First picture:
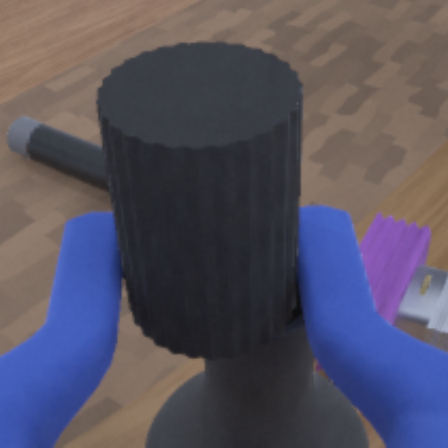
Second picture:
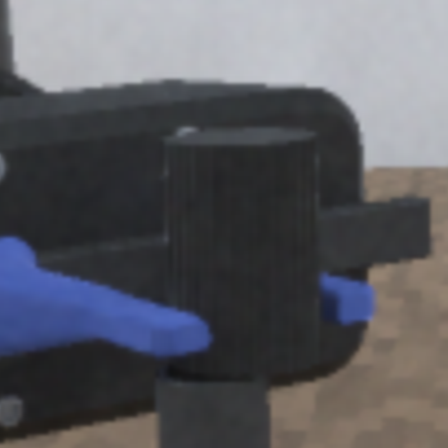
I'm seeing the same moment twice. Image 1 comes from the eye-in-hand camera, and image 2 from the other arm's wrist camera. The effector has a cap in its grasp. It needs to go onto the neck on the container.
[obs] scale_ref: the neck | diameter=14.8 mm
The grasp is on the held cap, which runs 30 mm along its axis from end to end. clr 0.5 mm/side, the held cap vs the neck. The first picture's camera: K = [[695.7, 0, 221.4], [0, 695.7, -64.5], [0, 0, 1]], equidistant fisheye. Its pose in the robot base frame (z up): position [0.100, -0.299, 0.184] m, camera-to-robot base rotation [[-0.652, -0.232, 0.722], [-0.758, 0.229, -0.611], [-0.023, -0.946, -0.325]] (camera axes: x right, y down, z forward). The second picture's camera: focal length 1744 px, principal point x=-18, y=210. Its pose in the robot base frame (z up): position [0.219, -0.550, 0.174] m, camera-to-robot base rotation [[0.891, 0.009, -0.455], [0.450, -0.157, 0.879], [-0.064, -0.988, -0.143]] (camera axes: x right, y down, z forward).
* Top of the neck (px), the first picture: x=260, y=292
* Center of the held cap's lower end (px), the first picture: x=212, y=295
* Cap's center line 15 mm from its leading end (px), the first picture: x=206, y=204
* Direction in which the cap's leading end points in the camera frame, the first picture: [0.04, 0.95, 0.32]
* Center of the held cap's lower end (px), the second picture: x=245, y=358
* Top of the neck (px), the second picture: x=210, y=371
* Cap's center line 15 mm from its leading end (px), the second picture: x=242, y=248
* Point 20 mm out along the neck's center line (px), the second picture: x=204, y=221
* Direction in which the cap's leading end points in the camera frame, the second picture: [0.05, 0.99, 0.15]
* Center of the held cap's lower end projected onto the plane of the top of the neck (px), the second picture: x=245, y=363
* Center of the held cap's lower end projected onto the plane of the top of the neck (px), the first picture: x=212, y=299

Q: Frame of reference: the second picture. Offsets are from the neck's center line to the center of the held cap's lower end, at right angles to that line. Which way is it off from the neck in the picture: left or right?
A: Right

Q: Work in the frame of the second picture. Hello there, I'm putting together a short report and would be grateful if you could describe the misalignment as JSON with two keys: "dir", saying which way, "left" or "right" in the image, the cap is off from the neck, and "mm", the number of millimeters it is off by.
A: {"dir": "right", "mm": 4.6}

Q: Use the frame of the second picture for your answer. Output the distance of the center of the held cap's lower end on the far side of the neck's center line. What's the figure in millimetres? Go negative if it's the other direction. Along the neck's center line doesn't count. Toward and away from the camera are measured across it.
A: 3.7

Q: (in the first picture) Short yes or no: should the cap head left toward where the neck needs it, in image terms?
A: No
